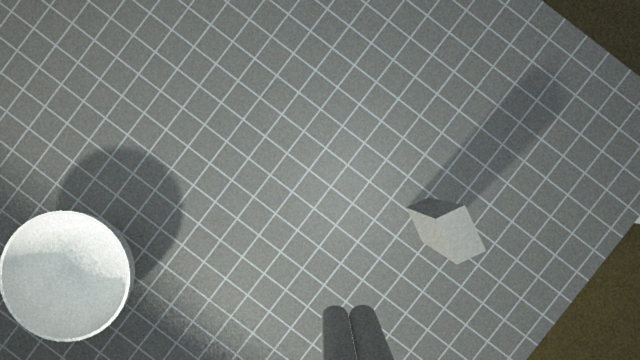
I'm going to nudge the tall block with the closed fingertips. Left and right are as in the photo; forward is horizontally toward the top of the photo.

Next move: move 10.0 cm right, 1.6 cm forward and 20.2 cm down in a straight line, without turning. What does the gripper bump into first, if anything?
The tall block
